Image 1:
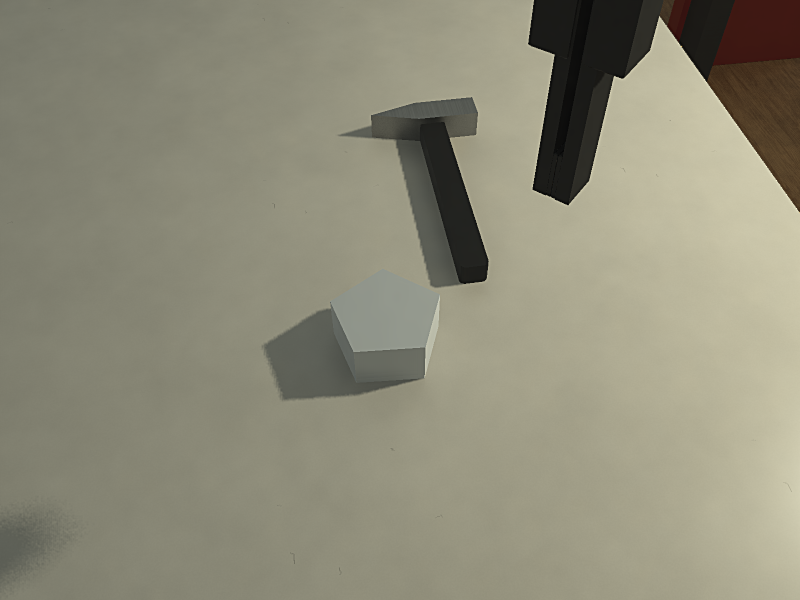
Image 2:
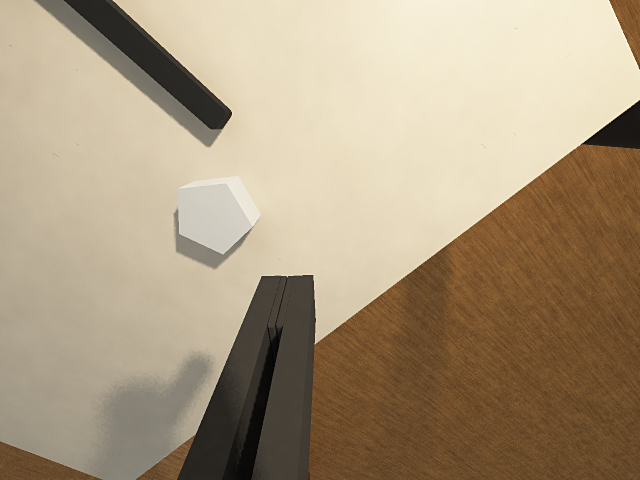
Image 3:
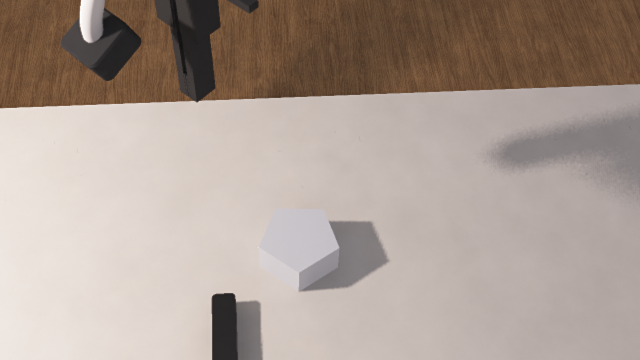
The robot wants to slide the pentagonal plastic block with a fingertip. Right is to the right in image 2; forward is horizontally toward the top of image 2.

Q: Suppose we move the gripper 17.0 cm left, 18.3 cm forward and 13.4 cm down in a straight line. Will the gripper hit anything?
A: No
